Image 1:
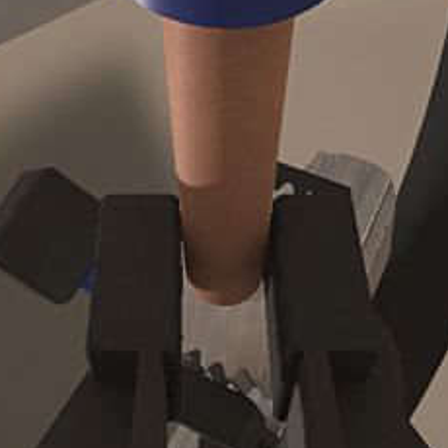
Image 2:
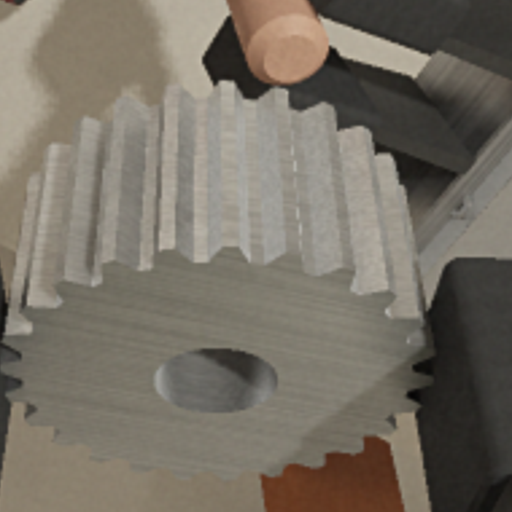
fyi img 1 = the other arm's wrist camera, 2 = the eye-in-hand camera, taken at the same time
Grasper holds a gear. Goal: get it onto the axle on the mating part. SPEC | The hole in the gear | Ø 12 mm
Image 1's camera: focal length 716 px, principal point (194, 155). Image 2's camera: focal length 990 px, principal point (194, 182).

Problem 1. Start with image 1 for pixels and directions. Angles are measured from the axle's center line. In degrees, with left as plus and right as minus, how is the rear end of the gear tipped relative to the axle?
-9°
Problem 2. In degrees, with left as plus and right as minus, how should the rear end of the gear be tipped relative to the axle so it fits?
+9°
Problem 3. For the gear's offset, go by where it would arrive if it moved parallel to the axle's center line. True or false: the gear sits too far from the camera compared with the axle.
True
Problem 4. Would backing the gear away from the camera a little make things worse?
Yes
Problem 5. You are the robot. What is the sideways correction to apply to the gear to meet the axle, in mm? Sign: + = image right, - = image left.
-5 mm
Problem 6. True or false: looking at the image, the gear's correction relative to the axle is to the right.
False
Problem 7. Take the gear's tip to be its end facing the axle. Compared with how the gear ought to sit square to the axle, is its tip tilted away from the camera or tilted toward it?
Toward it
